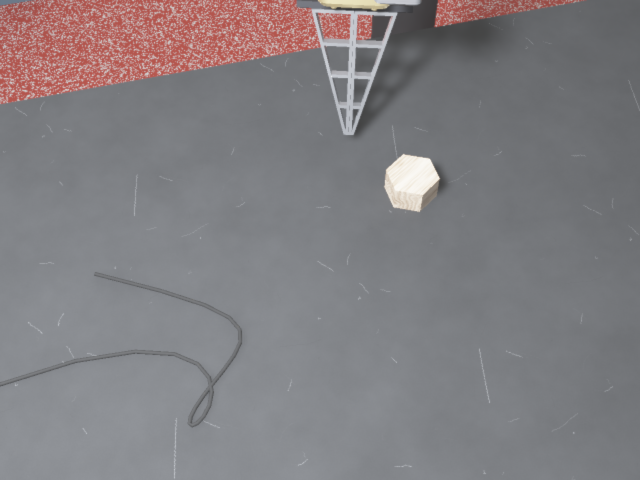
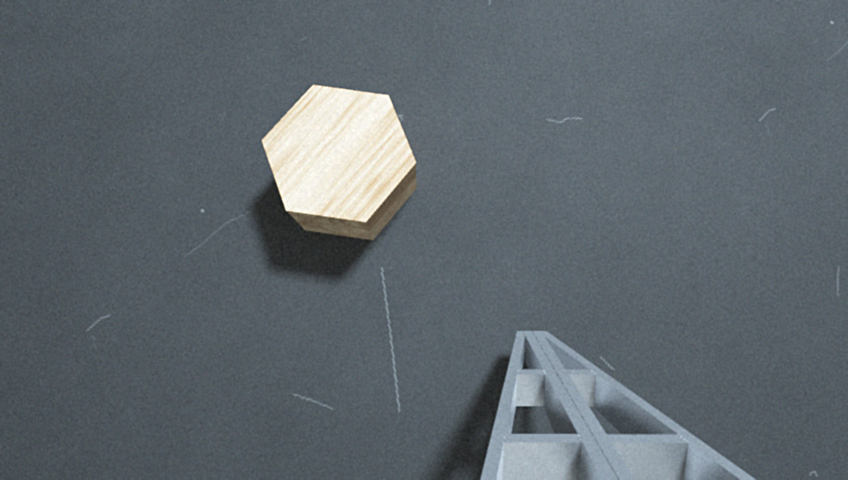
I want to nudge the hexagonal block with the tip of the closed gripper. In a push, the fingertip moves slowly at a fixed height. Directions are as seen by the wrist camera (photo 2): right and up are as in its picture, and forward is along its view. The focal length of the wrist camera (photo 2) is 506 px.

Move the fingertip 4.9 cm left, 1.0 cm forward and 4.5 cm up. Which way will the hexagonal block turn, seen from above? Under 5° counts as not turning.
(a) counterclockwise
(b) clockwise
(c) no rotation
c

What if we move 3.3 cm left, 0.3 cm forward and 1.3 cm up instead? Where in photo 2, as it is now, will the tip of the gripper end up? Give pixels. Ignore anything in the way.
[423, 299]

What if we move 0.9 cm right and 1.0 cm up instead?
[560, 308]

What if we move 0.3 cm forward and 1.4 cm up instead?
[529, 293]
